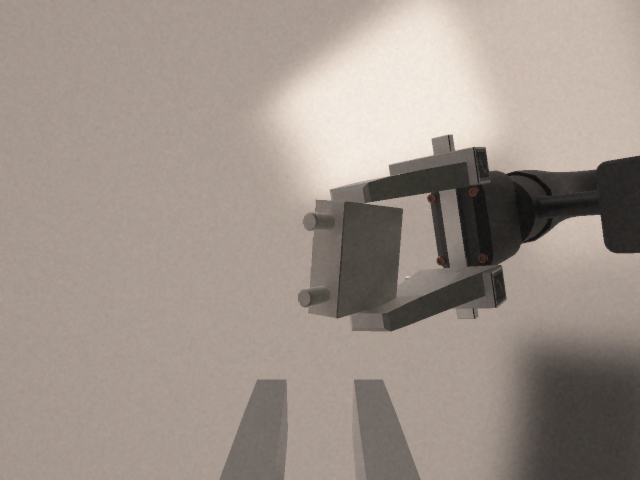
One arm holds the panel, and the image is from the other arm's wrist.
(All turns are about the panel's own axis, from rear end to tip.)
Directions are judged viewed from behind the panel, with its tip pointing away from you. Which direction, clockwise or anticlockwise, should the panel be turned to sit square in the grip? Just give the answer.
clockwise

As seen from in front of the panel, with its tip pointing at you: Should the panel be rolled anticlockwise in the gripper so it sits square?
yes
